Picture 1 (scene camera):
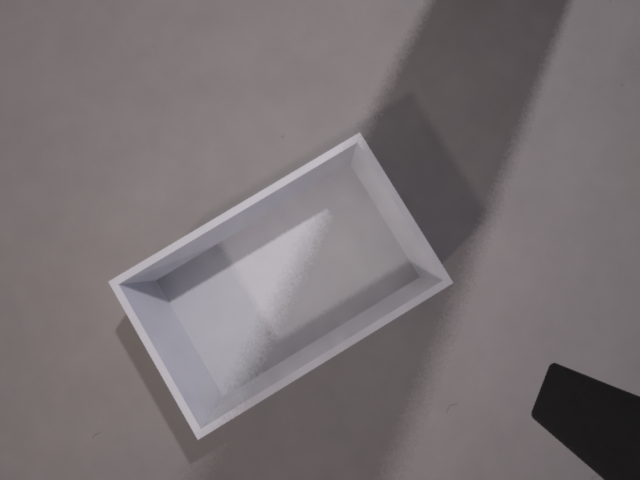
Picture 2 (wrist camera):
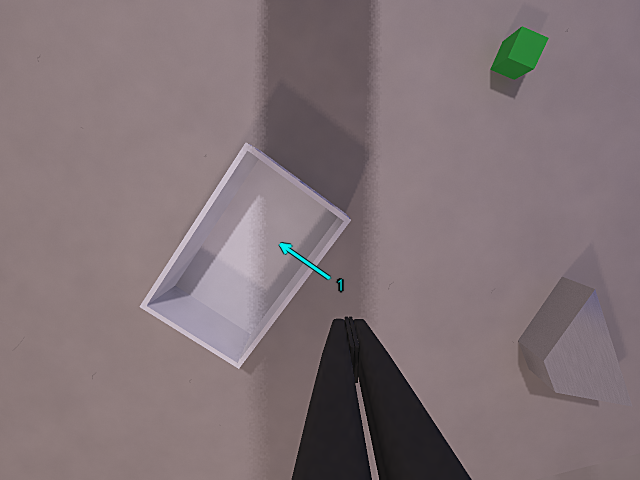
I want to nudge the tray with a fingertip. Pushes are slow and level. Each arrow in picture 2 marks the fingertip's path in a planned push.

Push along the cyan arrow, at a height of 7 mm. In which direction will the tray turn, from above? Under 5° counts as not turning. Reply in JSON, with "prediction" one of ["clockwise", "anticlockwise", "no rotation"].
{"prediction": "anticlockwise"}
